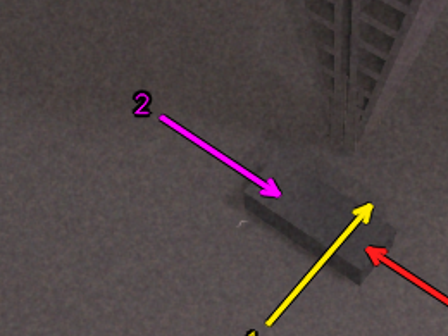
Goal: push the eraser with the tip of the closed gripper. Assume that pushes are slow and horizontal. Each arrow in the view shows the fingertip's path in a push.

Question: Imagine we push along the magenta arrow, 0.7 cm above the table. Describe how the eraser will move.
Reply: It slides along with almost no turn.
